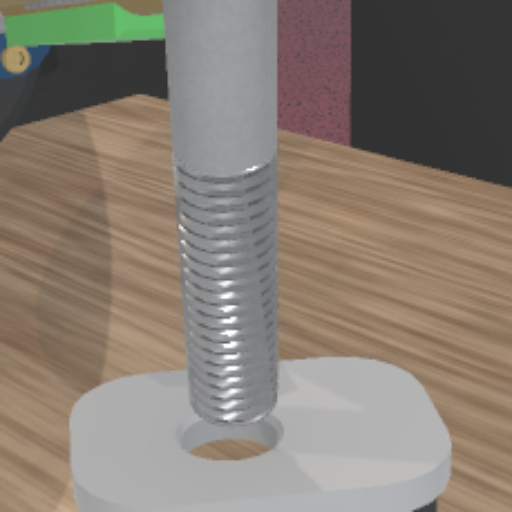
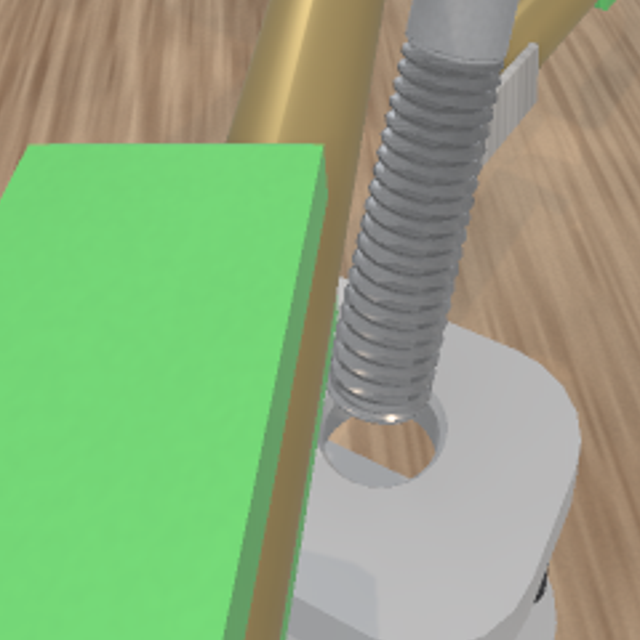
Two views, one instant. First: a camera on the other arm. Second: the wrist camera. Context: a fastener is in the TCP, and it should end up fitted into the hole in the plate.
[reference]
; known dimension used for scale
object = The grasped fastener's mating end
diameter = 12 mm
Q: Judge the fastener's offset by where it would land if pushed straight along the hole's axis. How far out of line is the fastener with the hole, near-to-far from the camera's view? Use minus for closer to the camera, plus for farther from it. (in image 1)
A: +1 mm
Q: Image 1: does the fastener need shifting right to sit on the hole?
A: no
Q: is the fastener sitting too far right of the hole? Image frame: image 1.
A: yes
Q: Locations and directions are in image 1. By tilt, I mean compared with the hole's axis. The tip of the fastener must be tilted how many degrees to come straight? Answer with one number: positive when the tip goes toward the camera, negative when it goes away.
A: +15.8°
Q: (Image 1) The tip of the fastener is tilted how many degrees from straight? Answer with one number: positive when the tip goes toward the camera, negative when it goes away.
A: -15.8°
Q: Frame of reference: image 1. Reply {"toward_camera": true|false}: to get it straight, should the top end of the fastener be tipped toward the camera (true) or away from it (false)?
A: {"toward_camera": false}
